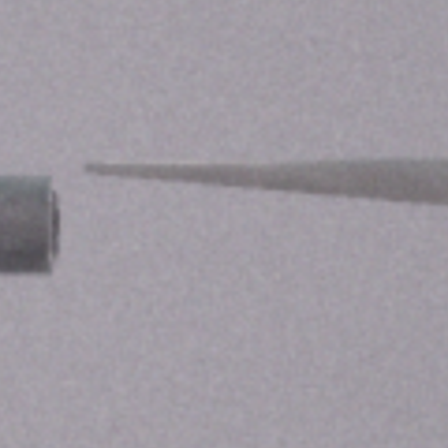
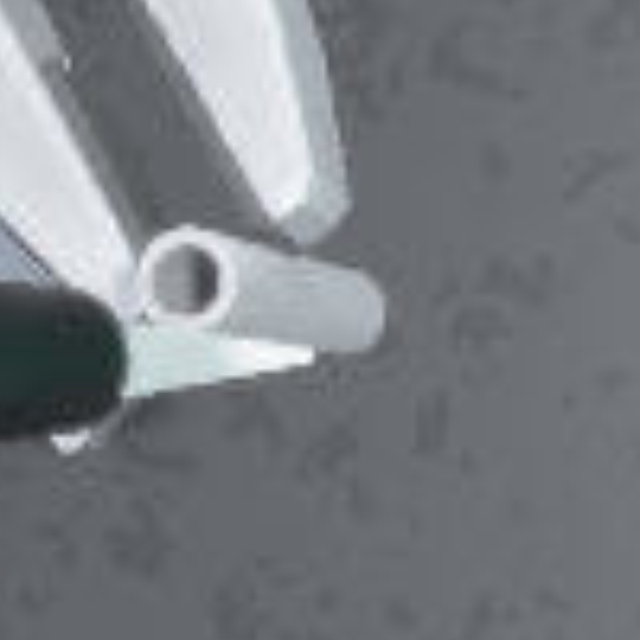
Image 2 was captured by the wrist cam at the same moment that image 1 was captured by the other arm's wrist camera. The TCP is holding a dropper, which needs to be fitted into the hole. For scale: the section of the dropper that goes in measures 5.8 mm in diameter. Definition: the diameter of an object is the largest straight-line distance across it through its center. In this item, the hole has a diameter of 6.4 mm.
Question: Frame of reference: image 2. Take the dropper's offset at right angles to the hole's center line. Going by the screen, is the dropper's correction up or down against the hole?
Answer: The correction is up on the screen.

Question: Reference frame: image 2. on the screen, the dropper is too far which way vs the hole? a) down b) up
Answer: a

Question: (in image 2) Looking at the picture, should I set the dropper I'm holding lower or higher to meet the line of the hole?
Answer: higher

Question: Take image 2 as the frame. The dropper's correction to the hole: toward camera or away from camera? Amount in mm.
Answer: Away from camera, 11.9 mm.

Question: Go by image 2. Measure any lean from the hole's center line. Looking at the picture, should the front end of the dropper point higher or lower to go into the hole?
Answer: lower

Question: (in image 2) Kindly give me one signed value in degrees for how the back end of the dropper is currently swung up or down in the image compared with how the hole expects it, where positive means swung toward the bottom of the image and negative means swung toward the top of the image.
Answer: +2.5°
